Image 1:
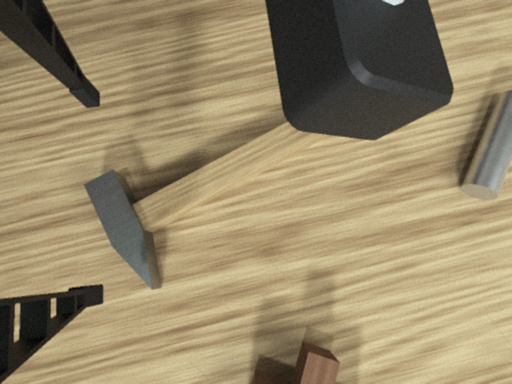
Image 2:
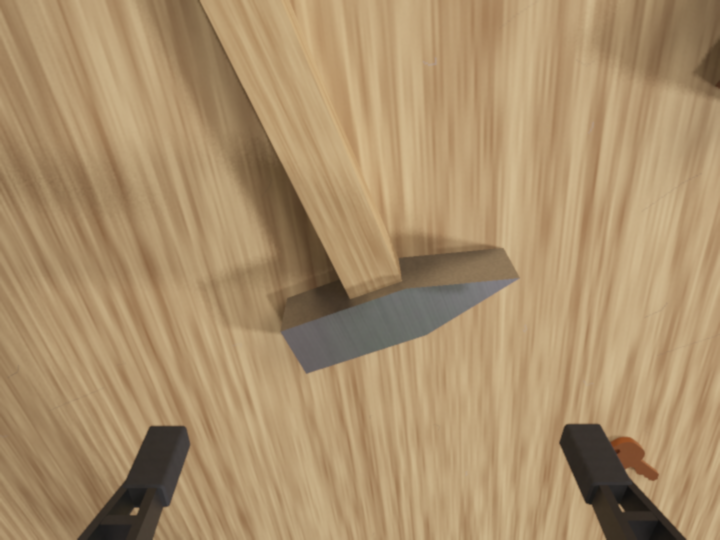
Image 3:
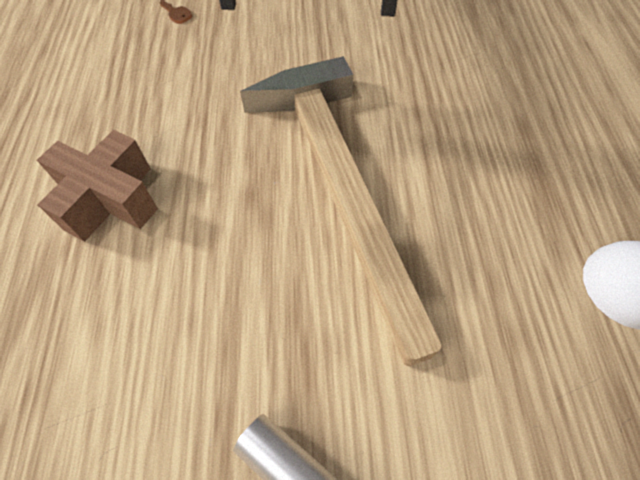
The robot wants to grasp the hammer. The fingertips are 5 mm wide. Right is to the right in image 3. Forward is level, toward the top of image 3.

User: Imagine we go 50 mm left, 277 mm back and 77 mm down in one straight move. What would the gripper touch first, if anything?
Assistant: The steel rod
